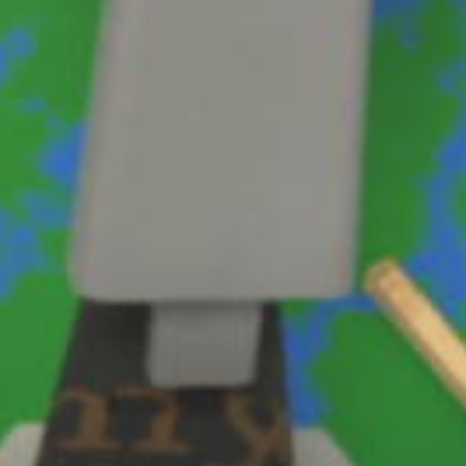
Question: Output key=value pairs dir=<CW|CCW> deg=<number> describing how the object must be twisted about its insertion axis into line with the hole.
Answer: dir=CW deg=13
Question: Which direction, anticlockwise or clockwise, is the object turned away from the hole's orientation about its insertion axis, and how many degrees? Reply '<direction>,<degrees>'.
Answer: anticlockwise,13
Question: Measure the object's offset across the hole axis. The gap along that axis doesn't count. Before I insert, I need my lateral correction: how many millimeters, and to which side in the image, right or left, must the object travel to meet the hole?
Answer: 2.3 mm, left
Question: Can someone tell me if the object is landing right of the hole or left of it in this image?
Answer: It's landing right of it.
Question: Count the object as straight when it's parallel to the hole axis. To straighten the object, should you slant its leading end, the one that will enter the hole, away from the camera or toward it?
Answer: toward
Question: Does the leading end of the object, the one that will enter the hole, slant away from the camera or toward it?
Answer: away
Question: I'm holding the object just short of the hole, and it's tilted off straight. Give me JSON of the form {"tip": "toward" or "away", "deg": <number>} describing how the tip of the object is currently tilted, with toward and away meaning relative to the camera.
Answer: {"tip": "away", "deg": 2}
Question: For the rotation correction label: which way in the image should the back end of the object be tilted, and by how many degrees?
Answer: Left, 4°
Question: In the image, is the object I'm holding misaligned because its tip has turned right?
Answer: No
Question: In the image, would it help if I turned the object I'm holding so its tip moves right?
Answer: Yes
